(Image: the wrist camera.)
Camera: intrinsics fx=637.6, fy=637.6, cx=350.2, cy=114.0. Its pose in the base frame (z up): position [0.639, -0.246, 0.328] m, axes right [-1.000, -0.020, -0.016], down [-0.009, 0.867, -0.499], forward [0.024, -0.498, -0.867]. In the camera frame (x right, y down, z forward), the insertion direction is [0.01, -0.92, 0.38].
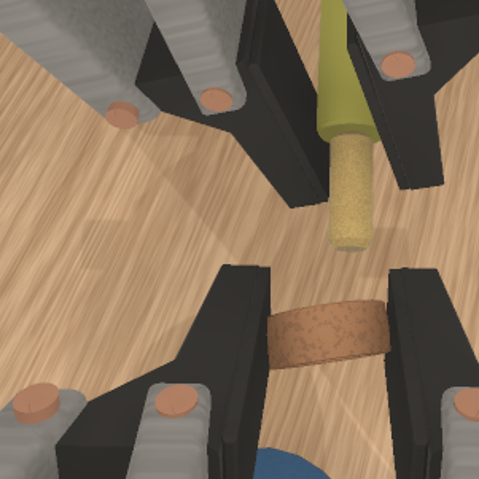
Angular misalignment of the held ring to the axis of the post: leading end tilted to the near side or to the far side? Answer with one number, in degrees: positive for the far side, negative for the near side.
0.4
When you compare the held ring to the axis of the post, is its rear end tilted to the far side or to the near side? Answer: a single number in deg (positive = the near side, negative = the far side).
0.4
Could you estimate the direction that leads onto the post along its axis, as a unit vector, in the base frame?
[0.01, -0.99, 0.13]
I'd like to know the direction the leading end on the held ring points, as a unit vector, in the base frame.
[0.16, -0.98, 0.13]
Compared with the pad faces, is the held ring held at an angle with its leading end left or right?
left
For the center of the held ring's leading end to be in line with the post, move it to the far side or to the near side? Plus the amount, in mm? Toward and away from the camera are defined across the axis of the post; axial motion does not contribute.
2 mm to the far side
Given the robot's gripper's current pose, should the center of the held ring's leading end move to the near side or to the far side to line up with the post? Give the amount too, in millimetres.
2 mm to the far side
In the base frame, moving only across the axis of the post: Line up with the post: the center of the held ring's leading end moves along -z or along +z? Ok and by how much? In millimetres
2 mm -z
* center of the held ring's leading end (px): [325, 310]
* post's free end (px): [350, 249]
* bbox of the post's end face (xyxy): [334, 246, 366, 252]
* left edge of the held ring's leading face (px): [265, 319]
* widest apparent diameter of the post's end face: 31 px
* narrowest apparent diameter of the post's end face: 6 px
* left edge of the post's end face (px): [334, 248]
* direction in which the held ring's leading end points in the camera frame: [-0.14, -0.91, 0.38]
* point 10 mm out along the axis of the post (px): [349, 310]
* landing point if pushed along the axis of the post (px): [327, 246]
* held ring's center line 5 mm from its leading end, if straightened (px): [324, 343]
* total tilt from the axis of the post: 8.8°
